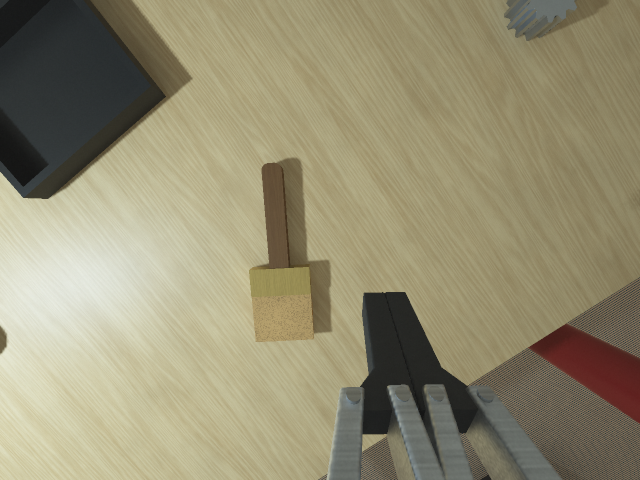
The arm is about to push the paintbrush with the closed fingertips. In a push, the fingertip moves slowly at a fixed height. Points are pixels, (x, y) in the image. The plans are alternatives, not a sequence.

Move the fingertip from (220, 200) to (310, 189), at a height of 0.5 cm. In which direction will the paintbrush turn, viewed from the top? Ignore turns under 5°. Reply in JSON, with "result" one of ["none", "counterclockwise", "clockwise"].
{"result": "clockwise"}

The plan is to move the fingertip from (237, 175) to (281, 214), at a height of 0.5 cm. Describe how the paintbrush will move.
It slides, and turns clockwise by about 15° (seen from above).

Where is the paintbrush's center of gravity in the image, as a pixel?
(280, 273)

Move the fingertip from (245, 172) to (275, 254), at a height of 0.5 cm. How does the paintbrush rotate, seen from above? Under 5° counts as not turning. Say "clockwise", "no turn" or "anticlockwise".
clockwise

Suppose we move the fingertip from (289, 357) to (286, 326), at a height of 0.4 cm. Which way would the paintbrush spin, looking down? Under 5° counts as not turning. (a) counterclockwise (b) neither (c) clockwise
b

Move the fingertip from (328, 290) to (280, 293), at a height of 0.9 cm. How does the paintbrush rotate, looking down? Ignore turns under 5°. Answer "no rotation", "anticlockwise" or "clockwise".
clockwise

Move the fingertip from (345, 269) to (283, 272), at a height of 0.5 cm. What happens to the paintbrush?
It slides along with almost no turn.

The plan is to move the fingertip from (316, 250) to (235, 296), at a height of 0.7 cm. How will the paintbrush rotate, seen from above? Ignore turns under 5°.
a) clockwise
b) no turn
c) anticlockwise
c

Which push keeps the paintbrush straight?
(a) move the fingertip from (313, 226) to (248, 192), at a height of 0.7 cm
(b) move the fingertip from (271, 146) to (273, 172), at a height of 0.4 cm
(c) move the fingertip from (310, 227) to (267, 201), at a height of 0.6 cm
(b)

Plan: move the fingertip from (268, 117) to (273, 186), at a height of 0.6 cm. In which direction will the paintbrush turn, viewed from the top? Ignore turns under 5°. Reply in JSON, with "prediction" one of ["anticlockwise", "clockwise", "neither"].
{"prediction": "neither"}
